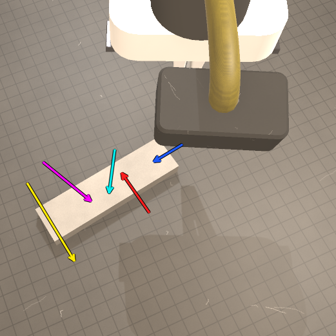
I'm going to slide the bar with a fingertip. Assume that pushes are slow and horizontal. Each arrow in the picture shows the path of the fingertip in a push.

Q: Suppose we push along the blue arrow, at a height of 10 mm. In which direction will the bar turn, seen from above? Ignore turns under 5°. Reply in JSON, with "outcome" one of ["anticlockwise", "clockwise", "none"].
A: {"outcome": "none"}
